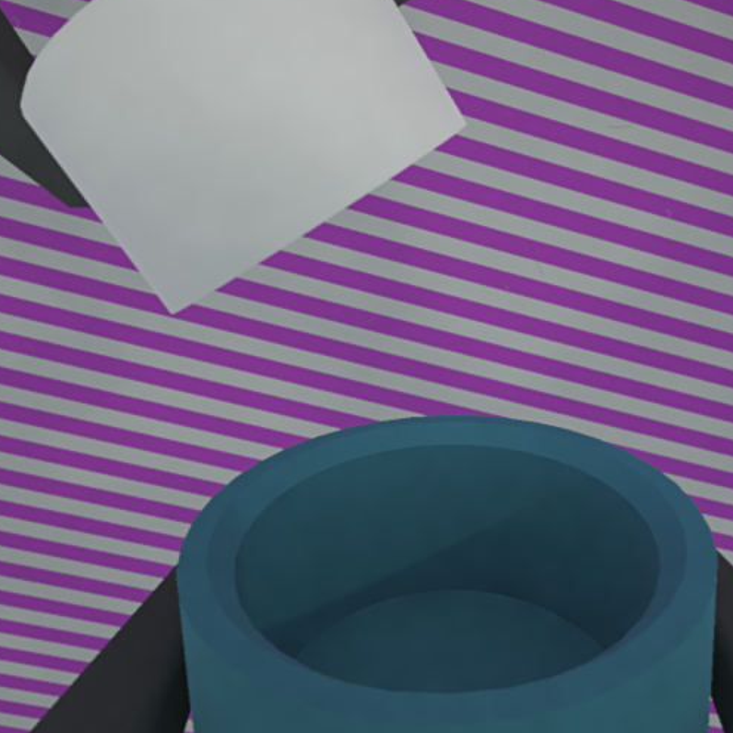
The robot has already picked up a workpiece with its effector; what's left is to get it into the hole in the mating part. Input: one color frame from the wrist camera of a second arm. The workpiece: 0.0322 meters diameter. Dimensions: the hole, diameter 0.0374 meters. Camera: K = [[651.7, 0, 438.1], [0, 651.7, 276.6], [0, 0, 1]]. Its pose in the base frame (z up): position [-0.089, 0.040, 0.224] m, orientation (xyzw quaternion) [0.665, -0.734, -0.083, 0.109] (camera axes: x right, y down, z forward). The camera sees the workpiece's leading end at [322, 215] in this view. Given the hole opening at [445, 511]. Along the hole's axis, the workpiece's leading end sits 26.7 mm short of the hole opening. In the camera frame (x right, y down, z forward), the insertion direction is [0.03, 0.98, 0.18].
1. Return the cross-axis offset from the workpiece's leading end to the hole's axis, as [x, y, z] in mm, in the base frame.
[0.0, -10.6, 7.8]
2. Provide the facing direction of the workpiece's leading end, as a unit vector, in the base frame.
[-0.89, -0.45, 0.06]
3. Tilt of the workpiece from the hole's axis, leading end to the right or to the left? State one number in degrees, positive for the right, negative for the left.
30
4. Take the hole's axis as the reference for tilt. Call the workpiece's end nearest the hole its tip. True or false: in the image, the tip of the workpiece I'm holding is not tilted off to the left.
True
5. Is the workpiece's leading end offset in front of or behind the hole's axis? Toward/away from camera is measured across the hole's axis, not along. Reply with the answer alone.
behind
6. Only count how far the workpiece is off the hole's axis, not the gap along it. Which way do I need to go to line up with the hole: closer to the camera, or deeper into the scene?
Closer to the camera.
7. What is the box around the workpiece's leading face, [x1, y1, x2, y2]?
[172, 124, 465, 313]
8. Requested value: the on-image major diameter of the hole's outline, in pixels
427
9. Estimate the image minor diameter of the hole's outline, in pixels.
237
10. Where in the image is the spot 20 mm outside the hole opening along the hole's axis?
[439, 297]
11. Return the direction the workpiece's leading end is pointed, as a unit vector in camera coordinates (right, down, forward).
[0.53, 0.83, 0.20]
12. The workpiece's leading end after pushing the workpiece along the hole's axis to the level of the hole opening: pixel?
[337, 476]
